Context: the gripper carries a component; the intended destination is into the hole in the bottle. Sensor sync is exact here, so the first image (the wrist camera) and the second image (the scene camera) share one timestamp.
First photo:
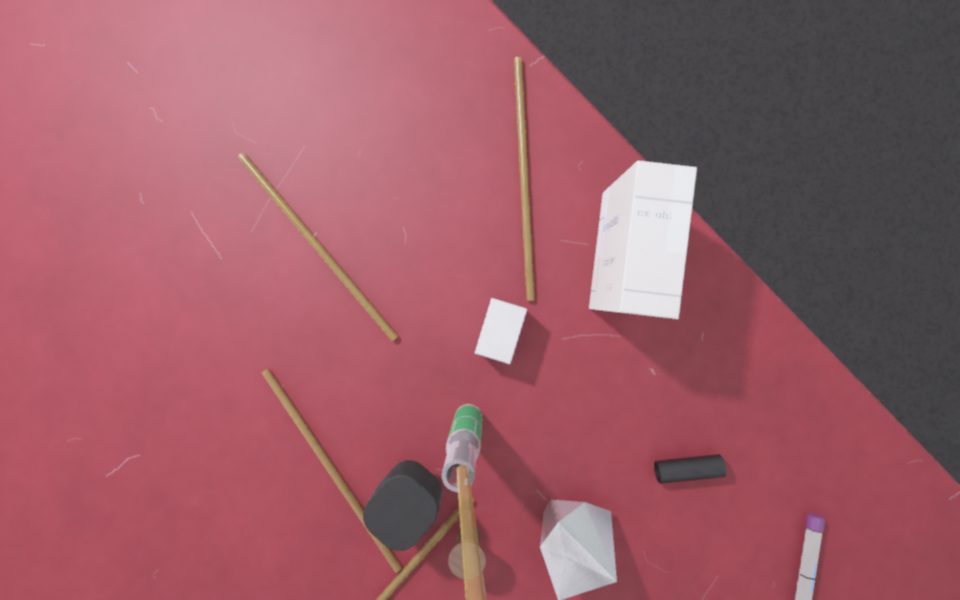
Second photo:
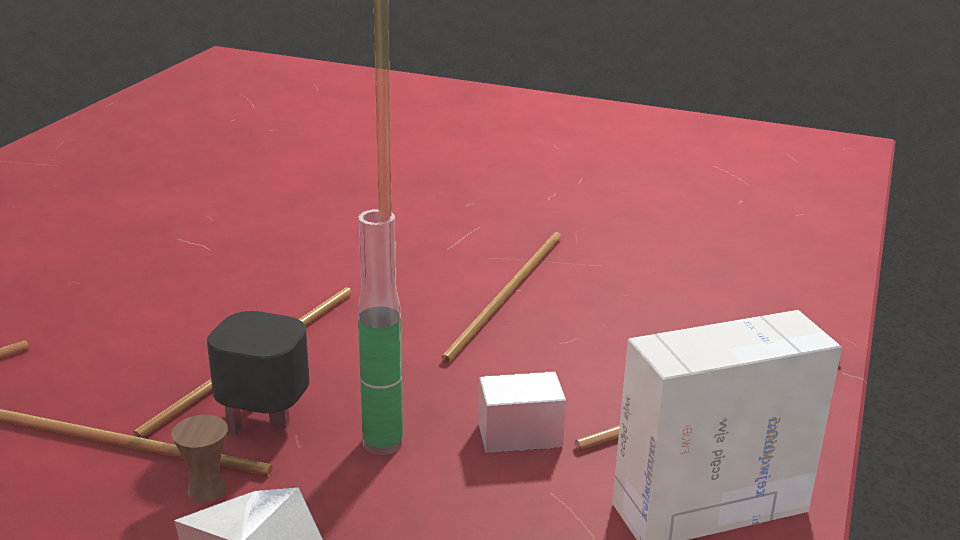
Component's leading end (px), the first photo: [462, 470]
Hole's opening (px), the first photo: [458, 475]
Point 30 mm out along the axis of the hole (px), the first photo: [453, 502]
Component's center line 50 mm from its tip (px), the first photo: [468, 522]
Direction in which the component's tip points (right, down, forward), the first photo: [-0.07, -0.04, 1.00]
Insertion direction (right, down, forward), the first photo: [0.02, -0.01, 1.00]
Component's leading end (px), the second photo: [385, 214]
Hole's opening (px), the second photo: [376, 216]
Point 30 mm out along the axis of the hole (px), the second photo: [374, 147]
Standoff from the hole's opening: 1.3 mm
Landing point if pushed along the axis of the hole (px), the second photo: [385, 217]
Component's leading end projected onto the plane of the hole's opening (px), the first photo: [462, 469]
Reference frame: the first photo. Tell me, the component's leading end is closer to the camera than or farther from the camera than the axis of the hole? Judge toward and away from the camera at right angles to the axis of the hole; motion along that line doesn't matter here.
Closer
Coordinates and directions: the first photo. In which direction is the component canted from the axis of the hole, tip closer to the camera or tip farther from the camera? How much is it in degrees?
Closer, 1°
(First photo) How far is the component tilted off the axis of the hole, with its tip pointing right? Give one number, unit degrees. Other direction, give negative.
-5
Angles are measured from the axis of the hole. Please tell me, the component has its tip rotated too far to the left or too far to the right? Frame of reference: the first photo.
Too far to the left.
